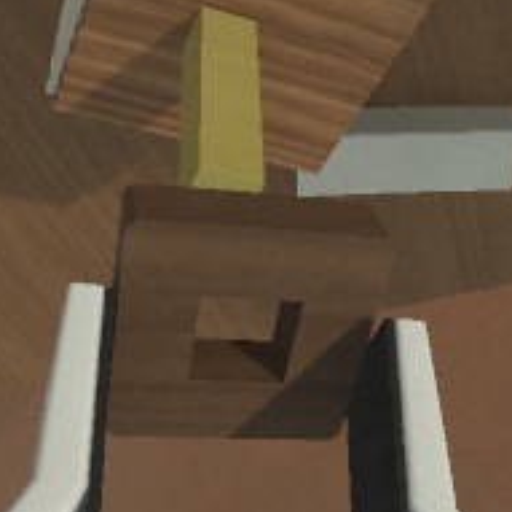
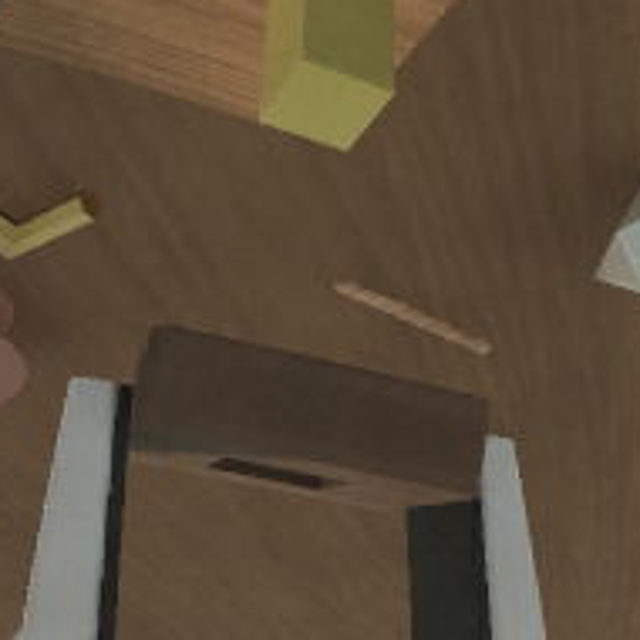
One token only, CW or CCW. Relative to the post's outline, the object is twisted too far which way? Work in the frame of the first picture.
CCW
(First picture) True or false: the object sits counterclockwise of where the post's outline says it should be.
True.
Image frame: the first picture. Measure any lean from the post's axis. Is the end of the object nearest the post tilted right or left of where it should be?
left
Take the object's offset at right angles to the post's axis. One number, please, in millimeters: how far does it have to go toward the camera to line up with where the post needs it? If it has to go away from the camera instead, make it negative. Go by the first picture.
-11.9 mm
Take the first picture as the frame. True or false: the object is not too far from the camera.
True
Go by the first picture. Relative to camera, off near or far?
Near
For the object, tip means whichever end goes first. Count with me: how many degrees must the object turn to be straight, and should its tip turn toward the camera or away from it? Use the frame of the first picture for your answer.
19 degrees, toward the camera.
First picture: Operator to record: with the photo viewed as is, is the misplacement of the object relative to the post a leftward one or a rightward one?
Rightward
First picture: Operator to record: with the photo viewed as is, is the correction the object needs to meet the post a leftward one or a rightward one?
Leftward
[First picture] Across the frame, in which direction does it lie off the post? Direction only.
right
